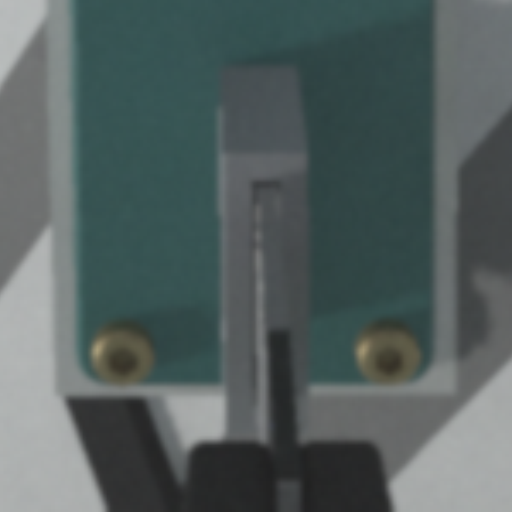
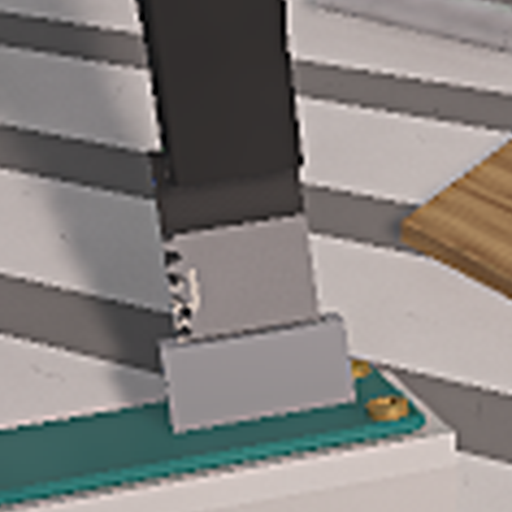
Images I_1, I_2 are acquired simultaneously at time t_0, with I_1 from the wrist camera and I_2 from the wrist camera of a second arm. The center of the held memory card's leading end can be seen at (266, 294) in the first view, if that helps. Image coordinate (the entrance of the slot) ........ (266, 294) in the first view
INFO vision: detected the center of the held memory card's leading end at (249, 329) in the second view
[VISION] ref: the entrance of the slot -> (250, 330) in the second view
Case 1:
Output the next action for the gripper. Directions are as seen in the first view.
It's lined up and straight, so push it straight in.
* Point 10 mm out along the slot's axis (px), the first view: (272, 379)
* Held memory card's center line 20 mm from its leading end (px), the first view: (279, 477)
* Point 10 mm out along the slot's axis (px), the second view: (241, 271)
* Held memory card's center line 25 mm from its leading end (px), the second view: (226, 181)
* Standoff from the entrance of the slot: 0.2 mm
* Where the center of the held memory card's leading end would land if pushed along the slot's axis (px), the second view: (249, 330)
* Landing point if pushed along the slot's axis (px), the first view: (266, 293)
